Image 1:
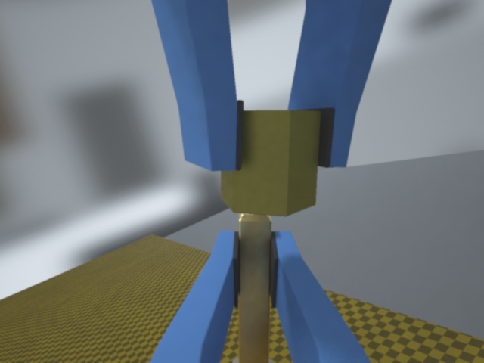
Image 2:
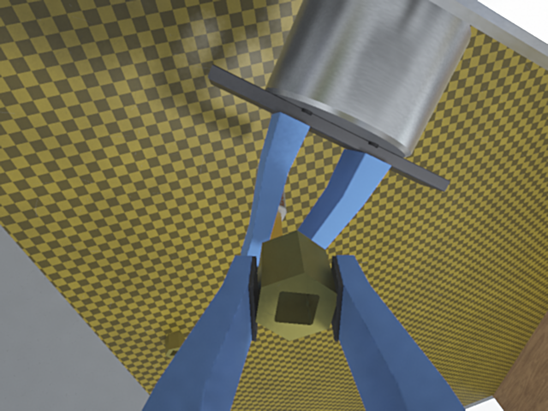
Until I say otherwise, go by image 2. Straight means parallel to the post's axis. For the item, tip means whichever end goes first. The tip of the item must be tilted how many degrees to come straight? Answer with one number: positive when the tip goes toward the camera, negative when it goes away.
+2°
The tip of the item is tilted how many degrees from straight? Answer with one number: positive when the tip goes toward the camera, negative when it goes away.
-2°
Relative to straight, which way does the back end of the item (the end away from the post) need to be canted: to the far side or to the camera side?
Far side
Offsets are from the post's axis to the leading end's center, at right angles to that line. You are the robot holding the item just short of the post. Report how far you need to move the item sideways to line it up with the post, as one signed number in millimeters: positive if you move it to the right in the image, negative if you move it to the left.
-10.3 mm
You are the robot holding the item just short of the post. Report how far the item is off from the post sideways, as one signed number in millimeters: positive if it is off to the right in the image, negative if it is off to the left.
+10.3 mm
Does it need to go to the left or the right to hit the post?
left
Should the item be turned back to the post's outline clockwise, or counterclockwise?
clockwise
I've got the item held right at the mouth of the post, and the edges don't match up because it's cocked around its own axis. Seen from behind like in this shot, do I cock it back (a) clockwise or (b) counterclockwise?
a
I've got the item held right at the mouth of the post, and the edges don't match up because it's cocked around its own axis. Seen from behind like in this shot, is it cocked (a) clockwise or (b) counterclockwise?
b
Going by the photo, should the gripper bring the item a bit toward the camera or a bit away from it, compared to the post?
A bit away from the camera, 26.0 mm.
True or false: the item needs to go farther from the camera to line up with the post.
True
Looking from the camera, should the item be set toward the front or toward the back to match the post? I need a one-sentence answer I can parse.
It should be set toward the back.
